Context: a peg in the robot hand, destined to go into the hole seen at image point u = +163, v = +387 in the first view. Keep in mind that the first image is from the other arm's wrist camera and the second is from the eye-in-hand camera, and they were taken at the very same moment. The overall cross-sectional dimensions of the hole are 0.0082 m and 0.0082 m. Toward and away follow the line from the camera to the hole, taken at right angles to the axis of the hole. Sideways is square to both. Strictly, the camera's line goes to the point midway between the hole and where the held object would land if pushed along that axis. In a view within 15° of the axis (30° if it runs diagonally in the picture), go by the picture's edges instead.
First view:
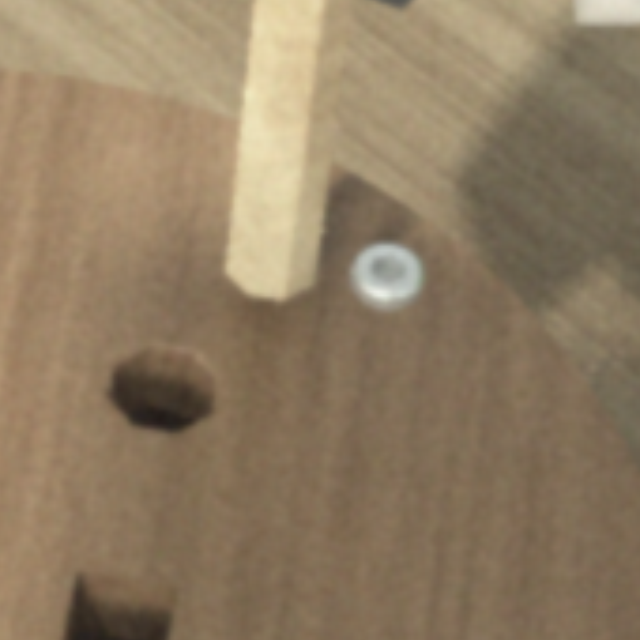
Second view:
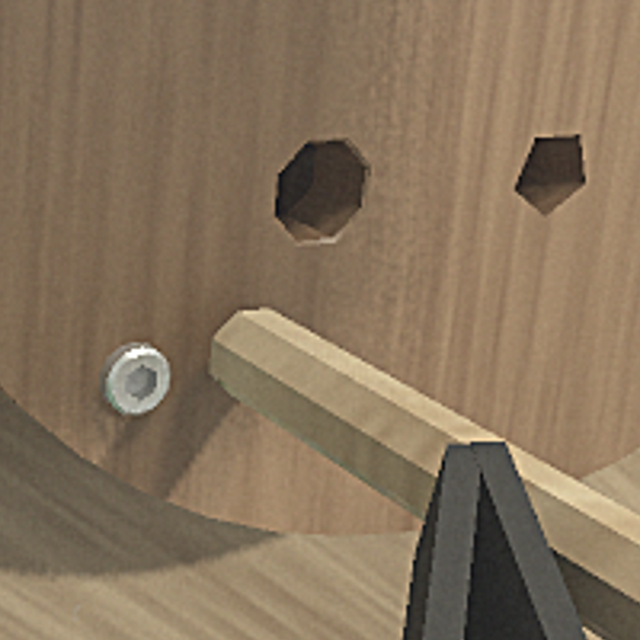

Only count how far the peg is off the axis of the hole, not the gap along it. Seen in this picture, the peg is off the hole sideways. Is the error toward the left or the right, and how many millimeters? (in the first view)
Toward the right, 7.5 mm
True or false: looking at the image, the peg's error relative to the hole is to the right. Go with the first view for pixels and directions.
True
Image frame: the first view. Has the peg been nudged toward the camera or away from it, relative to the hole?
Away from it
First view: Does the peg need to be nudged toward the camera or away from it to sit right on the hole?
Toward it
